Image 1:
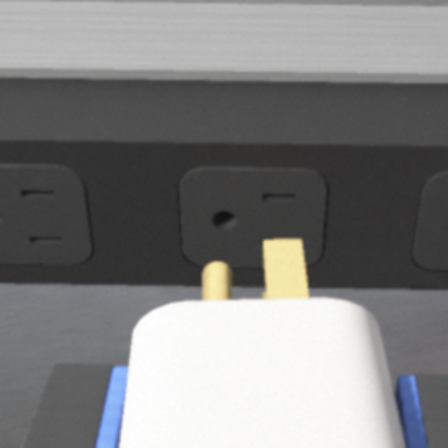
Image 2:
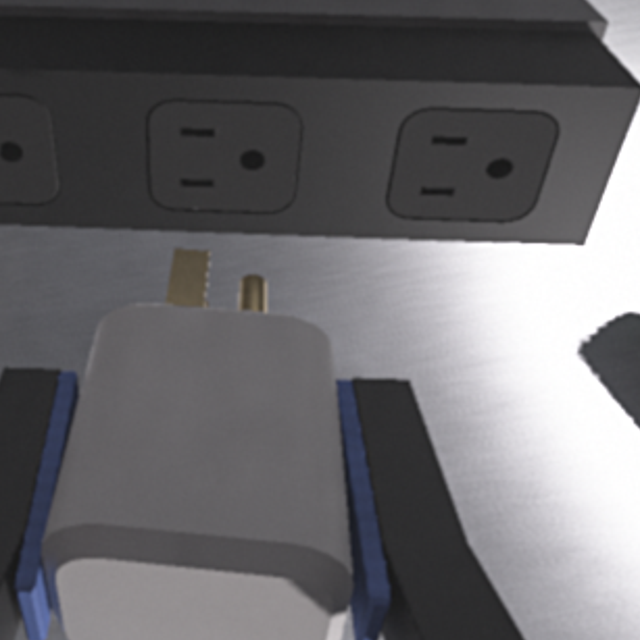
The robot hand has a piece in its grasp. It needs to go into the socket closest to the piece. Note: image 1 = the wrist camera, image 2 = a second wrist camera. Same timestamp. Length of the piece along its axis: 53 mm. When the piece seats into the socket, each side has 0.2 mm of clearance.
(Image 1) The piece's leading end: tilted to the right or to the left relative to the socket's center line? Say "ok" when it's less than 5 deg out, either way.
ok
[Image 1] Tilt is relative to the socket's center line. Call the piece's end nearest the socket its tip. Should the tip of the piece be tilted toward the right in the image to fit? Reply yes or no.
yes
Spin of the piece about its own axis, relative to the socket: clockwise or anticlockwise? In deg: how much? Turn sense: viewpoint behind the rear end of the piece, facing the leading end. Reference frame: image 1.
0 deg
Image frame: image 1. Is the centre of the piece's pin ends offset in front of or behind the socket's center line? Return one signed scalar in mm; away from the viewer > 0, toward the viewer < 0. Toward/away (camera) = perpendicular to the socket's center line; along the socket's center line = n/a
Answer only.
-10
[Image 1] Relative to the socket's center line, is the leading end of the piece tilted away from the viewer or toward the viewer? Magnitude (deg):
0 deg
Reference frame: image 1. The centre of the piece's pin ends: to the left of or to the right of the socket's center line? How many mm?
0 mm
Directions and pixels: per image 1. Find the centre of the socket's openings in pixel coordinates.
(253, 220)
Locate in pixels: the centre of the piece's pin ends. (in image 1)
(251, 269)
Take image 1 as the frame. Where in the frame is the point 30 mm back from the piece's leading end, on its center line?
(259, 432)
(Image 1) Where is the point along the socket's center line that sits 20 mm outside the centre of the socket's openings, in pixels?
(251, 297)
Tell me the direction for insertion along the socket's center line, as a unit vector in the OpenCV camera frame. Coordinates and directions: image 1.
[0.01, -0.51, 0.86]
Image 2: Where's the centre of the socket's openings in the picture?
(222, 159)
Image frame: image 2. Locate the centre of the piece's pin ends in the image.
(220, 278)
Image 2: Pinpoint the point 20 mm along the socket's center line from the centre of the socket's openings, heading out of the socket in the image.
(221, 229)
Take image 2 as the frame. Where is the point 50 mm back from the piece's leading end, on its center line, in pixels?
(194, 592)
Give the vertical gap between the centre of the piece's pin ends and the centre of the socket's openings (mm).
22 mm
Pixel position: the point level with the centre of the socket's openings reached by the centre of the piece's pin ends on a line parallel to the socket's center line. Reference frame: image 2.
(222, 196)
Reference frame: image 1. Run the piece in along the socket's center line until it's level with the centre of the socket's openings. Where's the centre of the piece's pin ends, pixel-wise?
(252, 184)
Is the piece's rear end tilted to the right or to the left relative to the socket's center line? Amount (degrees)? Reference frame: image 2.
Left, 3 deg
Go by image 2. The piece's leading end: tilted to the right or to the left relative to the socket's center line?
Right
